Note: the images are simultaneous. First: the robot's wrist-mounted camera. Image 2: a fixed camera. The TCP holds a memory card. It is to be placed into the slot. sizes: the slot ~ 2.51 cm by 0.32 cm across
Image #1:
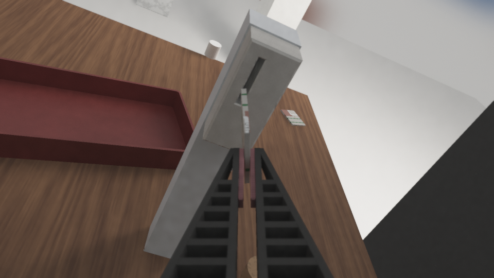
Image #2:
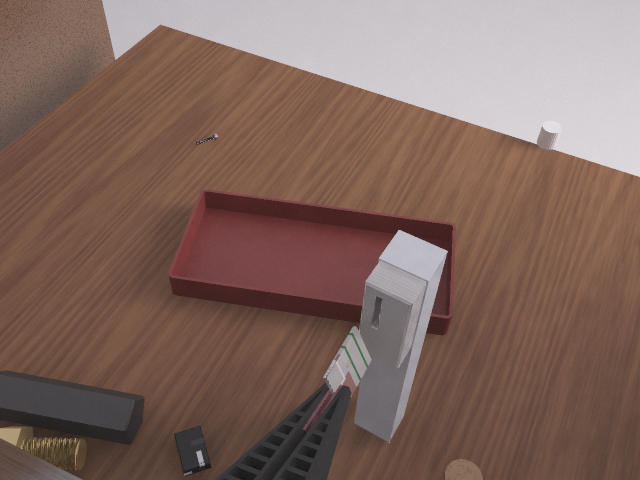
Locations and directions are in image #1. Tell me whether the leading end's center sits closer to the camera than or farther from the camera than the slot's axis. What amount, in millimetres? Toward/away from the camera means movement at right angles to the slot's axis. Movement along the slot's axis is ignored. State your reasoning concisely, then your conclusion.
Image #1: leading end at (243, 112), slot at (249, 82)
Image #2: leading end at (362, 343), slot at (376, 313)
Let g be the gap along the axis, d the offset away from image #1's camera, and s the offset to the right in image #1
s ≈ -2.8 mm
In image #1 it looks 12.9 mm out along the axis: 0.45 g + 0.89 d + 0.02 s = 12.9
In image #2 it looks 15.8 mm out along the axis: 0.83 g + 0.43 d - 0.35 s = 15.8
Solving: g = 14.0 mm, d = 7.5 mm
Answer: Farther, 7.5 mm
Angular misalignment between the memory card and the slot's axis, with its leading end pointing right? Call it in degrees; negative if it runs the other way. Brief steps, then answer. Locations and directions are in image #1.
Leading end at (243, 112)
30 mm back along its center line: (247, 156)
If it were straight, that would be at (243, 154)
The difference has a component of 4.0 px right
At about 2.7 px/mm, that's 4.0 / 2.7 = 1.5 mm
Its back end leans asin(1.5 / 30) = 3° that way, so its leading end points left
Answer: -3
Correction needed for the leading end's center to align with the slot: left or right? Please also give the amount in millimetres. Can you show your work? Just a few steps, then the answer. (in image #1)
Leading end at (243, 112), slot at (249, 82)
Gap along the axis ≈ 13.9 mm
Pushed straight in, it lands at (243, 97)
Its miss has a component of 6.0 px left
Scale that way ≈ 2.18 px/mm
Offset = 6.0 / 2.18 = 2.8 mm
Answer: Right, 2.8 mm
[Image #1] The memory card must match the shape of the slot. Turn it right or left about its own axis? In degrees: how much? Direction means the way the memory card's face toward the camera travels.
Right, 25 degrees
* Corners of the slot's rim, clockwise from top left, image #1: (258, 57), (265, 60), (241, 105), (235, 103)
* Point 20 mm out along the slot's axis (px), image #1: (250, 104)
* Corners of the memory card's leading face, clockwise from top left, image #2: (353, 326), (357, 326), (371, 359), (368, 358)
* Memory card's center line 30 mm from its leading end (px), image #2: (335, 391)
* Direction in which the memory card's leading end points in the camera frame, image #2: [0.46, -0.65, 0.60]
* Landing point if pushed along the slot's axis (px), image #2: (375, 323)
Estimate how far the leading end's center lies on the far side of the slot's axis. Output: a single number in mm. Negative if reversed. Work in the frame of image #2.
7.6
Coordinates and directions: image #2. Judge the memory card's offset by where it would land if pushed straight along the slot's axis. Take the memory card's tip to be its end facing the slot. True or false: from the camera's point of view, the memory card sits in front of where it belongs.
False
